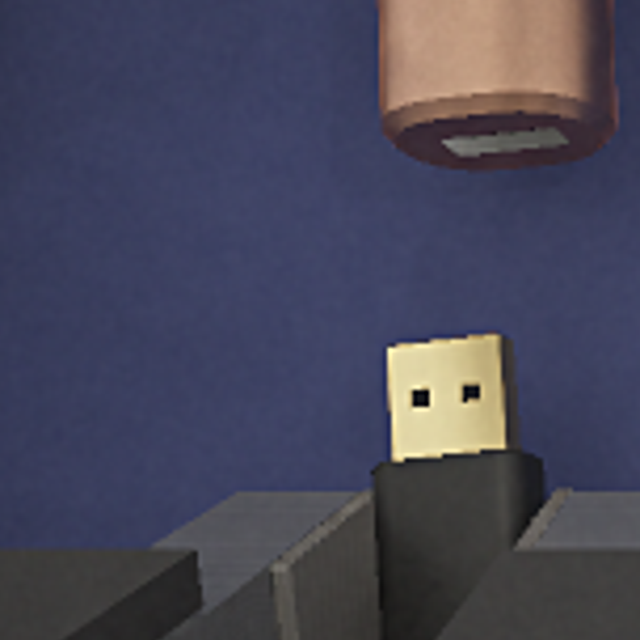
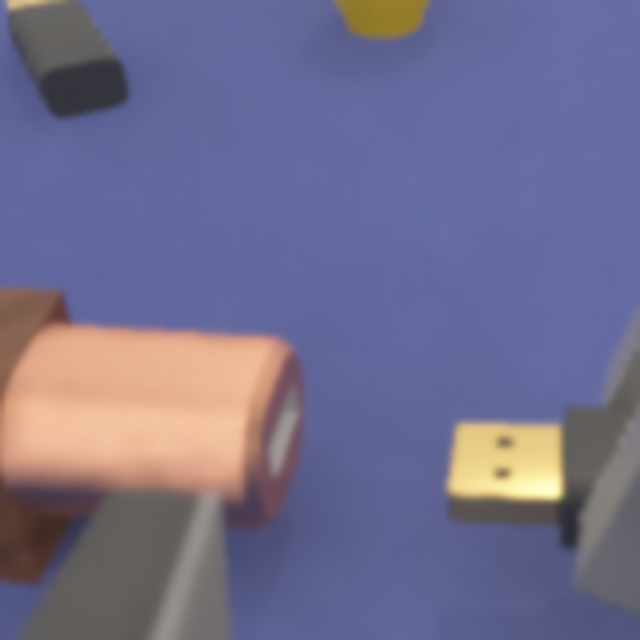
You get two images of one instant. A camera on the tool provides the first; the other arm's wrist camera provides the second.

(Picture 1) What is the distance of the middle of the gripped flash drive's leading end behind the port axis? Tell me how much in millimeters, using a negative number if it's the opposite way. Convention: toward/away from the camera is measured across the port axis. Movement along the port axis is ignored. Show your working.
Picture 1: tip at [450, 343], port at [506, 142]
Picture 2: tip at [452, 471], port at [284, 429]
Let g be the gap along the axis, d the offset away from picture 1's camera, and s the offset to the right in picture 1
s ≈ -6.1 mm
In picture 1 it looks 19.8 mm out along the axis: 0.94 g + 0.34 d + 0.01 s = 19.8
In picture 2 it looks 3.3 mm across the axis (down is positive): 0.95 d - 0.31 s = 3.3
Solving: g = 20.6 mm, d = 1.5 mm
So: 1.5
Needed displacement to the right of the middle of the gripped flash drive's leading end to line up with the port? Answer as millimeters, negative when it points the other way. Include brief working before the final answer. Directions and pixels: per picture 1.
Tip at [450, 343], port at [506, 142]
Gap along the axis ≈ 20.5 mm
Pushed straight in, it lands at [445, 145]
Its miss has a component of 60.7 px to the left
Scale that way ≈ 10.02 px/mm
Offset = 60.7 / 10.02 = 6.1 mm
So: 6.1
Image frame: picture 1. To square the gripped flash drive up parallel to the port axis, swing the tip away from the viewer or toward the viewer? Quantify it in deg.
Toward, 1°
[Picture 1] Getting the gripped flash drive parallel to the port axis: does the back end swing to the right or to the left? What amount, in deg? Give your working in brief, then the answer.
Tip at [450, 343]
20 mm back along its center line: [463, 539]
If it were straight, that would be at [455, 540]
The difference has a component of 8.3 px to the right
At about 10.25 px/mm, that's 8.3 / 10.25 = 0.8 mm
Its back end leans asin(0.8 / 20) = 2° that way, so its tip points to the left
So: Left, 2°
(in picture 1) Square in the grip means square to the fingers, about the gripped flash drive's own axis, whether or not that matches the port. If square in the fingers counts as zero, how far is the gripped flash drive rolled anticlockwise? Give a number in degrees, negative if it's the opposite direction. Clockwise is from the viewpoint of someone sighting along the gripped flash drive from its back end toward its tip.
9
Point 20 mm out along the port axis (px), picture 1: [511, 335]
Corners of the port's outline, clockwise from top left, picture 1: [439, 140], [554, 127], [571, 143], [459, 155]
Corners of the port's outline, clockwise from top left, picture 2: [293, 381], [298, 412], [274, 480], [269, 448]
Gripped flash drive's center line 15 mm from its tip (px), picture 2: [588, 477]
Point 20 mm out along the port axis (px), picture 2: [454, 441]
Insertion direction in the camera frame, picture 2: [-0.99, -0.07, 0.12]
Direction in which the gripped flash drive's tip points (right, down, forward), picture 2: [-1.00, -0.04, 0.09]
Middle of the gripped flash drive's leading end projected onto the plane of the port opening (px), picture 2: [270, 458]
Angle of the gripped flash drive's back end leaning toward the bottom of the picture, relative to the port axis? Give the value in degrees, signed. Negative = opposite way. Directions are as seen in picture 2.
-2
